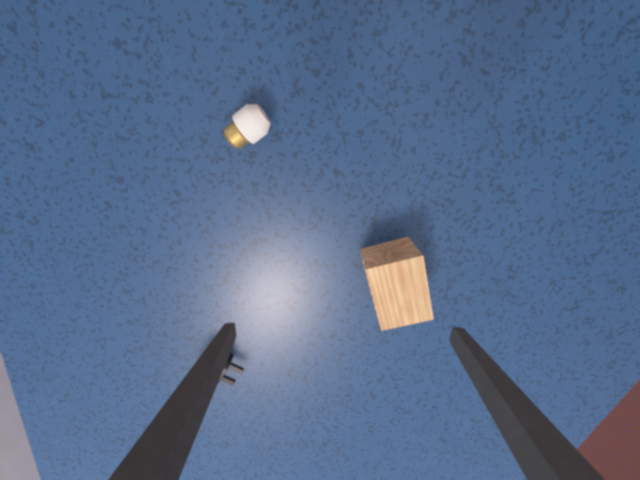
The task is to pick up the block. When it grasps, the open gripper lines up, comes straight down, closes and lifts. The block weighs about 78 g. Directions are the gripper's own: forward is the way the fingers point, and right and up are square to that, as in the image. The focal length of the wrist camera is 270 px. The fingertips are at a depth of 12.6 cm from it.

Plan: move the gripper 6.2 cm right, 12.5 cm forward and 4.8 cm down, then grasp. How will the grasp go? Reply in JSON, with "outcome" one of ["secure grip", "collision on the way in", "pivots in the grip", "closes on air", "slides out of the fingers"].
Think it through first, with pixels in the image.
Open fingertips: (345, 281) and (449, 282)
Their height above the table: 1.5 cm
Way in: clear.
The fingers overlap it by 2.7 cm from their tips.
Width at the pads: 5.2 cm
Once gripped, the pads press on it about 15° from head-on.
Weight: about 78 g
Center of mass: (395, 282), 0.3 cm horizontally from the middle of where it's gripped
The pads can hold that.
Answer: {"outcome": "secure grip"}

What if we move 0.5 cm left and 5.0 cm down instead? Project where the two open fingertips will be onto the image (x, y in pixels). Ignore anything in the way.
(236, 403) and (423, 408)

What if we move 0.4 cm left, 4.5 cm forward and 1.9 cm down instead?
(253, 305) and (407, 308)

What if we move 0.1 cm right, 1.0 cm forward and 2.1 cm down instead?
(247, 347) and (436, 351)

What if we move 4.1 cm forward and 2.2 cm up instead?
(253, 250) and (426, 253)

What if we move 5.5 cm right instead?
(354, 331) and (571, 335)

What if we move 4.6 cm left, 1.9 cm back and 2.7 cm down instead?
(126, 405) and (352, 410)

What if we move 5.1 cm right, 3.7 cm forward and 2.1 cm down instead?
(339, 317) and (501, 320)
